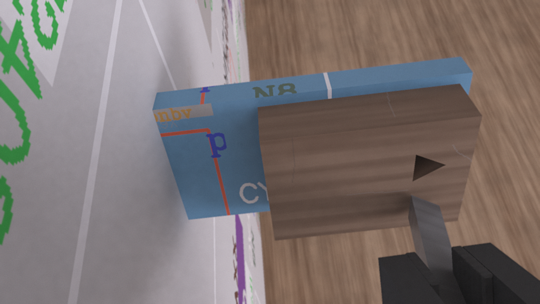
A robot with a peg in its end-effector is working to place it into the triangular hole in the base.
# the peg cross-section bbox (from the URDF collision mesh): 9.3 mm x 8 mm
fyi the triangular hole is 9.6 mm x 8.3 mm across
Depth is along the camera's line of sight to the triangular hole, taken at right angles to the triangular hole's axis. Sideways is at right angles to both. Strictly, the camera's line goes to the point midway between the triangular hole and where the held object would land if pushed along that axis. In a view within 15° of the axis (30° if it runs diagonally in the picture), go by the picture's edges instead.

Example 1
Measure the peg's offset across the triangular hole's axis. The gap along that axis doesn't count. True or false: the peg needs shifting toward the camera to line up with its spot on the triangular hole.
True
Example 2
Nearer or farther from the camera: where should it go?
nearer
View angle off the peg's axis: 49°
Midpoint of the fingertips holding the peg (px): (435, 281)
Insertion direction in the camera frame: [-0.05, -0.64, 0.77]
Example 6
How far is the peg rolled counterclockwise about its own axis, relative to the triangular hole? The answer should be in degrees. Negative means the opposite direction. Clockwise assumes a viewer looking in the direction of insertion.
0
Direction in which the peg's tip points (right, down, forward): [0.06, -0.65, 0.75]
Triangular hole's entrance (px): (424, 167)
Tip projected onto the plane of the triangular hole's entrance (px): (417, 201)
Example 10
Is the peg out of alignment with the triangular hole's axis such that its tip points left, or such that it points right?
Right
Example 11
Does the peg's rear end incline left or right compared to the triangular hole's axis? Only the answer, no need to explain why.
Left
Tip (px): (419, 206)
